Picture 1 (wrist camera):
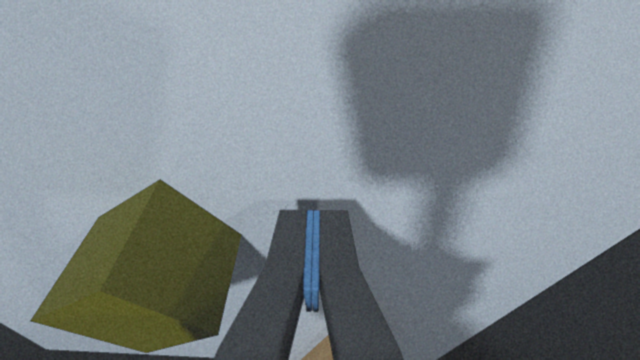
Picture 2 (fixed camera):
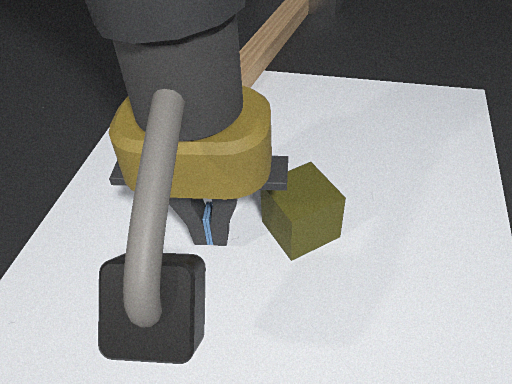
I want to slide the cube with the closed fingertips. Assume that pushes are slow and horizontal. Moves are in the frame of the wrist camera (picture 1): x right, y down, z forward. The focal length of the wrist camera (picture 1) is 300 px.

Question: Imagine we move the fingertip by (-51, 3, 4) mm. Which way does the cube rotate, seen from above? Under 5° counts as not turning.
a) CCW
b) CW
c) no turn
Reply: a

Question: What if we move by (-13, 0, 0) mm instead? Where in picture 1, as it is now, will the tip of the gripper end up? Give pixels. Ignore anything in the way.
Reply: (273, 224)

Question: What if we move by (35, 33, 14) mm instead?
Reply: (407, 305)

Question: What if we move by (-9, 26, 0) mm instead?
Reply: (286, 303)
